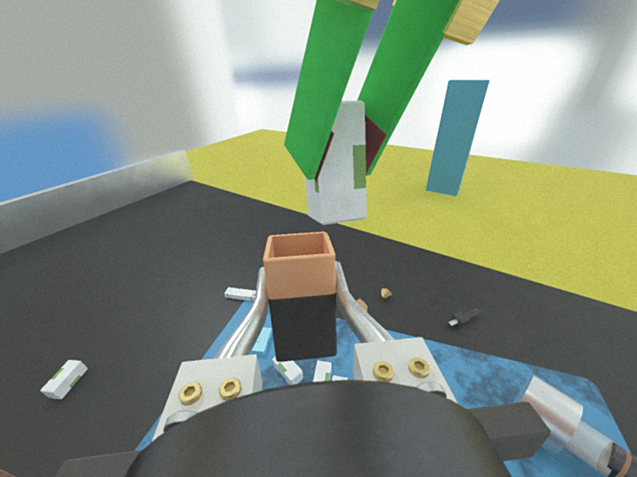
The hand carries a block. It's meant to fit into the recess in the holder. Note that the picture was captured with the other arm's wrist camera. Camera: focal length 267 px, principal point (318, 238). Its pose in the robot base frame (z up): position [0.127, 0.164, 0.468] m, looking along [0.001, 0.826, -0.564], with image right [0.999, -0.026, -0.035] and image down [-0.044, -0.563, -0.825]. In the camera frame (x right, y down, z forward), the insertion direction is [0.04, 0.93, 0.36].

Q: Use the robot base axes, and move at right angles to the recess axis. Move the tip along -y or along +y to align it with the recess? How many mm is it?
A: 17.0 mm -y
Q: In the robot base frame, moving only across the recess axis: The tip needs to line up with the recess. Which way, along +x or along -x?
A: -x
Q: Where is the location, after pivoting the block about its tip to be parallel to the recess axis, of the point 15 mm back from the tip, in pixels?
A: (335, 180)
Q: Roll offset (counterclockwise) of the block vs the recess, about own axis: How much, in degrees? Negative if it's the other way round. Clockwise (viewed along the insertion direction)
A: 12
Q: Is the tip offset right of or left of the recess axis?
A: right
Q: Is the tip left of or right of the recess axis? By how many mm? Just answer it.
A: 14.3 mm right
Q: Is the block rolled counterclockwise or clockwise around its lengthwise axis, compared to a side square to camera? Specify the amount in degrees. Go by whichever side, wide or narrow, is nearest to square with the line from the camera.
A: 20° counterclockwise
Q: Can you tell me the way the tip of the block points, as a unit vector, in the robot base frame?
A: [0.03, -0.32, -0.95]
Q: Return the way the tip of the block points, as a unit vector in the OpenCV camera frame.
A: [0.07, 0.96, 0.27]
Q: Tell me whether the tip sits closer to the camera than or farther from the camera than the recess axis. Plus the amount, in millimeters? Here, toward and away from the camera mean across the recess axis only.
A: 17.5 mm farther
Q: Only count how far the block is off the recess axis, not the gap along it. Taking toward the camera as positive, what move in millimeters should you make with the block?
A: 17.5 mm
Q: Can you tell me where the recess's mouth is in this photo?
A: (298, 244)
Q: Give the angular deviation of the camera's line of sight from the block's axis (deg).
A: 78
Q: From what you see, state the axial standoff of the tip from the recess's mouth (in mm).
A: 3.4
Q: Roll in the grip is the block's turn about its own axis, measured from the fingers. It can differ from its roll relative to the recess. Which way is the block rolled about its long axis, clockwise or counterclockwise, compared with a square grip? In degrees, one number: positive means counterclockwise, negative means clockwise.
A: -15
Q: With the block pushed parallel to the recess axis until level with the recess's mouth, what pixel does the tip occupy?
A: (336, 226)
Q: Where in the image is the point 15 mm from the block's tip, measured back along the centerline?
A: (333, 180)
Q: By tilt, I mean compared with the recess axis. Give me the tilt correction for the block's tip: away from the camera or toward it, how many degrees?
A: Away from the camera, 5°
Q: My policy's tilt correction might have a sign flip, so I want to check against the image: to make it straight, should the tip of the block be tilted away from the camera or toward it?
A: The tip should be tilted away from the camera.
